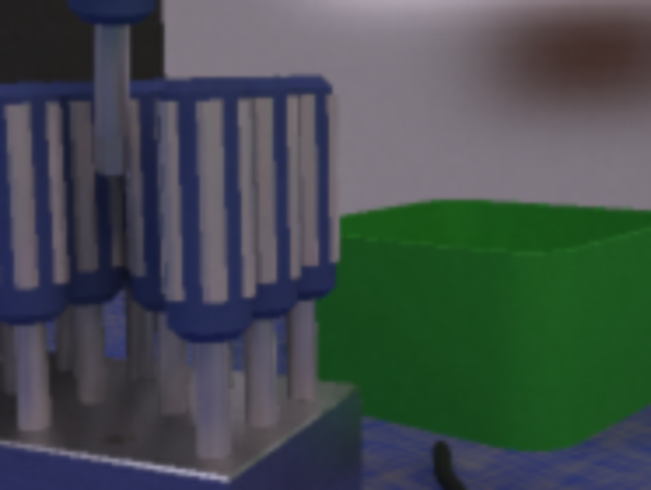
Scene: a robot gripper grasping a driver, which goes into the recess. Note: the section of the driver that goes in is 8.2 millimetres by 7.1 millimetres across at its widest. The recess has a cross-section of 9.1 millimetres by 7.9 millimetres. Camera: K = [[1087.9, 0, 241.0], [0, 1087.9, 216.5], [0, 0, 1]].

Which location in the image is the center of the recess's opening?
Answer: (120, 439)
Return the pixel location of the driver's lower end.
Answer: (112, 171)
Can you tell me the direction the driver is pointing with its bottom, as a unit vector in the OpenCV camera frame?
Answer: [-0.05, 0.92, 0.39]
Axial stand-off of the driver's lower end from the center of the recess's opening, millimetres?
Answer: 64.9 mm
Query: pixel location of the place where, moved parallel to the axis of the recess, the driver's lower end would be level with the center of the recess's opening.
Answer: (122, 428)
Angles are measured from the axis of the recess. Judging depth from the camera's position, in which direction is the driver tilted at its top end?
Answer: Toward the camera's position
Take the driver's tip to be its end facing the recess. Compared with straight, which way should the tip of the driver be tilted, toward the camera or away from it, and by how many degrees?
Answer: Toward the camera, 16°
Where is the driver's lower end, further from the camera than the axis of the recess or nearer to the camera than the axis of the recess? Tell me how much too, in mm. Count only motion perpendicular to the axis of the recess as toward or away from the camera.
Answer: Hard to tell from this view: probably between 0.0 mm and 12.0 mm further. I'd look again from closer, or from another side.
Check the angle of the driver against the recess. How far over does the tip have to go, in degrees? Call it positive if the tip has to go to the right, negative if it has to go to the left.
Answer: +2°
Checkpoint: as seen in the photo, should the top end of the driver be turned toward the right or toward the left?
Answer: left
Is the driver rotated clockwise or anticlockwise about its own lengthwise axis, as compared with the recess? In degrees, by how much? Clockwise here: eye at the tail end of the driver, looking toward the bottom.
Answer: Hard to tell from this view: probably between 32° clockwise and 16° anticlockwise. A closer look or another angle would help.
